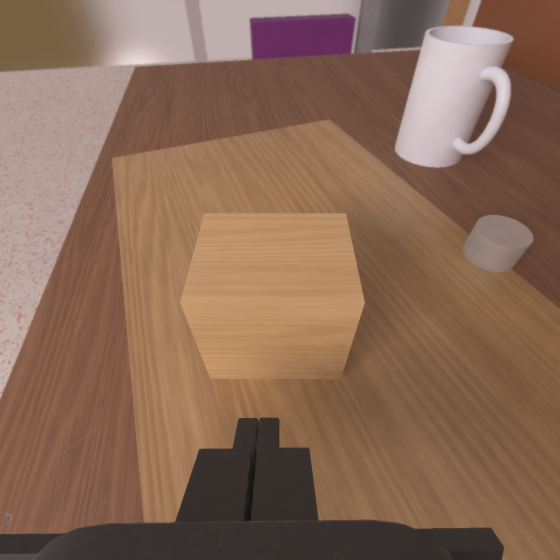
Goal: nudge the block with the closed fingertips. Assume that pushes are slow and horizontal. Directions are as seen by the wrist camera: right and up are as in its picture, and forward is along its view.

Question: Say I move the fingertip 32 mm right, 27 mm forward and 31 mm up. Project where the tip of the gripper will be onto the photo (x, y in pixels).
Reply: (321, 344)

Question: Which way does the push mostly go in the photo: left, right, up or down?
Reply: up

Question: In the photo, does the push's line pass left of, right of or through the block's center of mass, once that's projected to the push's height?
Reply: Right of it

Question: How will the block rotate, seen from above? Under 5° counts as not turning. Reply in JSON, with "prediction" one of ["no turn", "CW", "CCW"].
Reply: {"prediction": "CCW"}

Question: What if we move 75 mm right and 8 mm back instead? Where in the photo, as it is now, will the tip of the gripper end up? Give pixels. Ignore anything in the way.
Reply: (434, 435)
